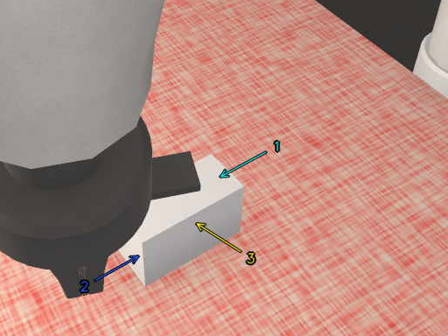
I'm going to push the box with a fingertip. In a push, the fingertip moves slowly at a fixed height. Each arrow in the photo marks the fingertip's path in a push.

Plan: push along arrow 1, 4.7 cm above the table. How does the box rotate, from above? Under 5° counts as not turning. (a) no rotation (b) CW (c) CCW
a
